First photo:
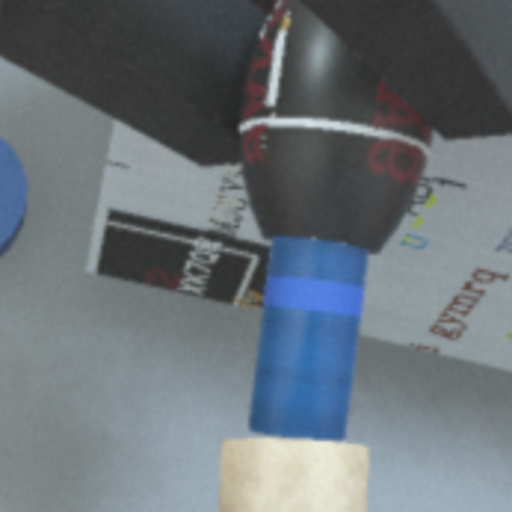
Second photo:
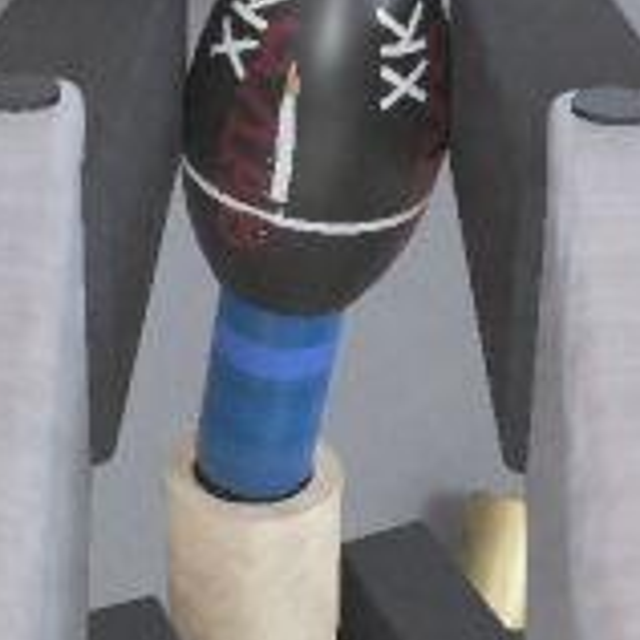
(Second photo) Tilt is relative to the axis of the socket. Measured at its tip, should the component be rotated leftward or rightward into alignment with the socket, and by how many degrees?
Rightward, 8°
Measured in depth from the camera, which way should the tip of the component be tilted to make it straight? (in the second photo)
Toward the camera
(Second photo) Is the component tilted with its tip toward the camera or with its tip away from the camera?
It's tilted 5° with its tip away from the camera.
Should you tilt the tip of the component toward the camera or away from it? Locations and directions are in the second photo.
toward
